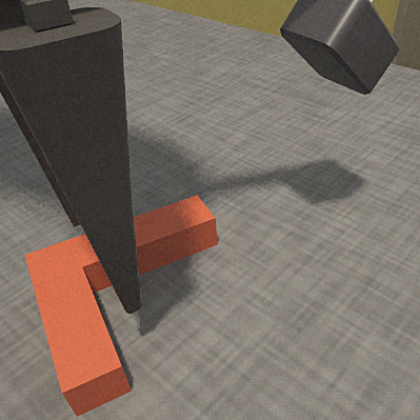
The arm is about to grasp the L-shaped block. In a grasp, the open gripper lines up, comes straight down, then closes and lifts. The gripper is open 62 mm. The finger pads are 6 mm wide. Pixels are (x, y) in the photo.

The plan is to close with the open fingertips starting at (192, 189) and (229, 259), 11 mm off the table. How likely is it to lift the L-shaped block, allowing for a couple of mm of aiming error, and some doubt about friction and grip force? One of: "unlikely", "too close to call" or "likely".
likely
